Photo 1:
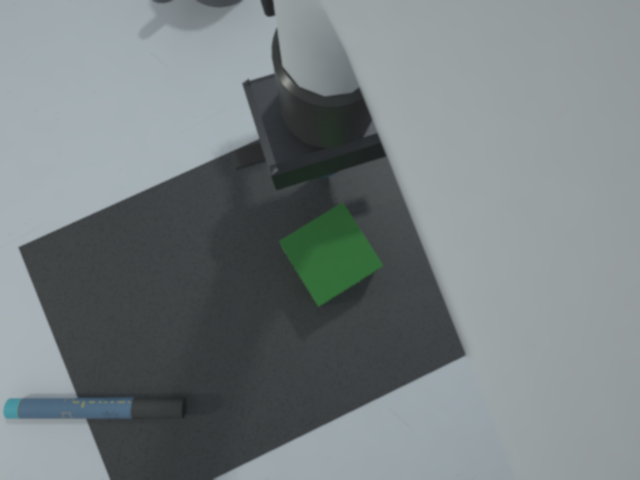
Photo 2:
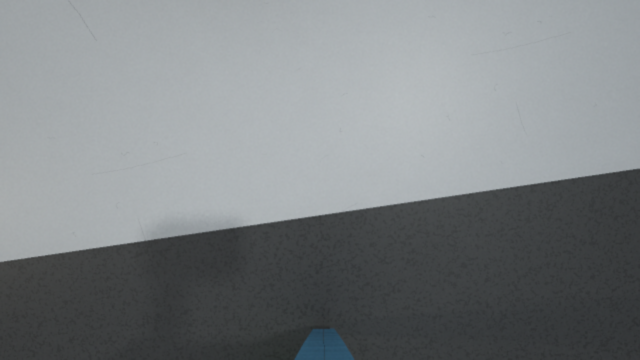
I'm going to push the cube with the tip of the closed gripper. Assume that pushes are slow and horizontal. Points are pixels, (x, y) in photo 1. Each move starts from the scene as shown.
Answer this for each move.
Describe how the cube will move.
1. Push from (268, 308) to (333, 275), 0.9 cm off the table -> It slides, and turns counterclockwise by about 25° (seen from above).
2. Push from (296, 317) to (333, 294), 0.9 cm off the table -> It slides, and turns counterclockwise by about 35° (seen from above).
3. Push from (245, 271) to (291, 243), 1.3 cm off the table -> It slides, and turns clockwise by about 25° (seen from above).
